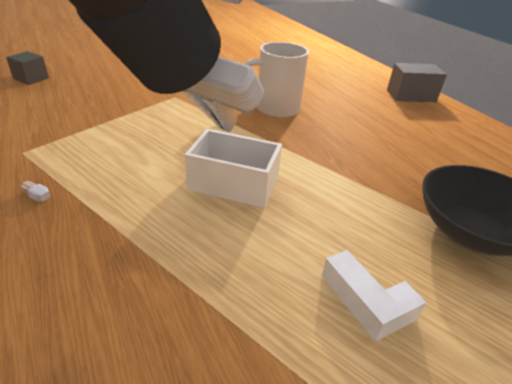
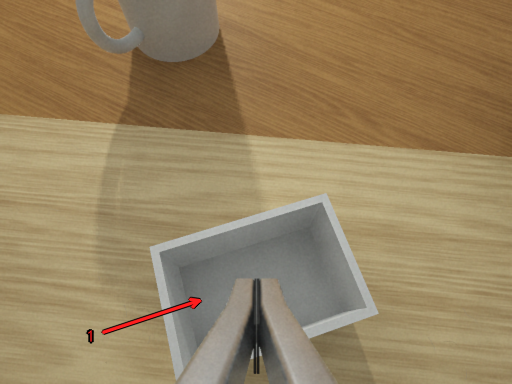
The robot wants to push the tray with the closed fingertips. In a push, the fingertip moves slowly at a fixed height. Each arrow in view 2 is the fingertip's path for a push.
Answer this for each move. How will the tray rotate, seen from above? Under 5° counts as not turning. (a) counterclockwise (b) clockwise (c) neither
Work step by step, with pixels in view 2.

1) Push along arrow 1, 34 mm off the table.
Center of mass: [259, 286]
Path: [103, 332] to [199, 300]
Looking along the push, its line passes 1 mm left of the center of mass.
That leaves almost no lever to turn it.
Answer: c
